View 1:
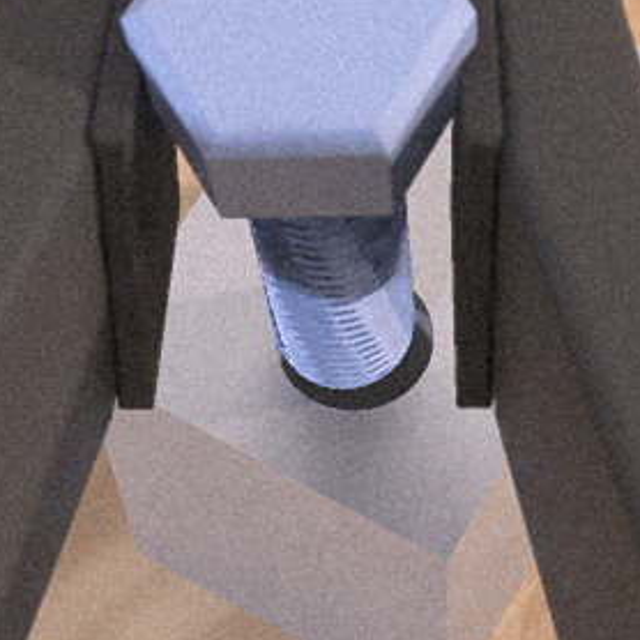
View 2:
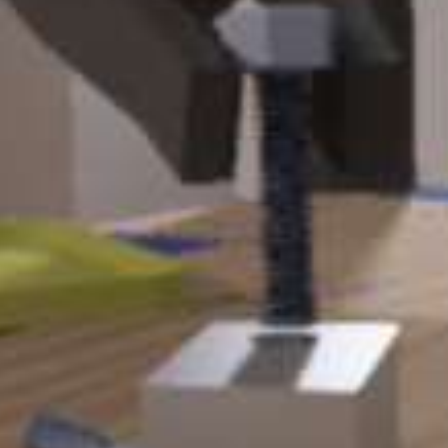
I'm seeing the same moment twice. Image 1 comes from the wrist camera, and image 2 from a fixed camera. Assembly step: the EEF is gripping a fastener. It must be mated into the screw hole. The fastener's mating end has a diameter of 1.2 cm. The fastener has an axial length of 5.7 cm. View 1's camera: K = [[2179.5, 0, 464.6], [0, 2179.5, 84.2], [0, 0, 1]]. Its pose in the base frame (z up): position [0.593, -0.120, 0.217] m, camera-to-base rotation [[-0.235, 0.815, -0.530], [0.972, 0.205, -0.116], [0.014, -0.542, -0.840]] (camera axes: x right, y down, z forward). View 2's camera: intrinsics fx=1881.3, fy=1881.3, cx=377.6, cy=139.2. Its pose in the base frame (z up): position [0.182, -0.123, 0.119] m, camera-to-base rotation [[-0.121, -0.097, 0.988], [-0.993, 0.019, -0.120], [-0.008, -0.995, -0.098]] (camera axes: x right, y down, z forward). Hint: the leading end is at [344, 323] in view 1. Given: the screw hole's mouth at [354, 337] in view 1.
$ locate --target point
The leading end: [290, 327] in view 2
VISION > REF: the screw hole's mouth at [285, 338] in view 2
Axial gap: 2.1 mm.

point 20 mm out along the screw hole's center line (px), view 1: [347, 222]
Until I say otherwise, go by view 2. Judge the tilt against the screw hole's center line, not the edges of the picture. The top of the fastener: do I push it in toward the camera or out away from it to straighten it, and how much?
In toward the camera, 7 degrees
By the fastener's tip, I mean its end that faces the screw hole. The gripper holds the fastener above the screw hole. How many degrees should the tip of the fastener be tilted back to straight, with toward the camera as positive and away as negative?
-7°
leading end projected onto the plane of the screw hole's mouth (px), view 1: [345, 334]
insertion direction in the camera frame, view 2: [0.01, 1.00, 0.10]
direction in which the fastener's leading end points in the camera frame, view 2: [0.04, 1.00, -0.02]
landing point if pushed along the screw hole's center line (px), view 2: [290, 338]
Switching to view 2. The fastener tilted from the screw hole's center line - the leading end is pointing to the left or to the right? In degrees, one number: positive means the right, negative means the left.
1
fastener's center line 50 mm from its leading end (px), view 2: [279, 49]
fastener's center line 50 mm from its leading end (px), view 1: [304, 58]
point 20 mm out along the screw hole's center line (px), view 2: [284, 228]
